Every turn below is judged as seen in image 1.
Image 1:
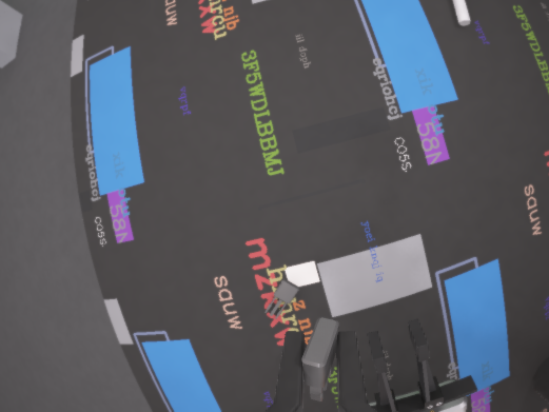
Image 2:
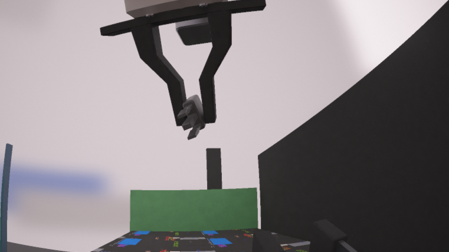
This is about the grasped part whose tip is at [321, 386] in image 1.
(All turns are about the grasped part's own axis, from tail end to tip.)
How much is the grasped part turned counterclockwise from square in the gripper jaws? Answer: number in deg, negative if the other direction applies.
-17
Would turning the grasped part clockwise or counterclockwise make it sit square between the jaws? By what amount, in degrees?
17° counterclockwise
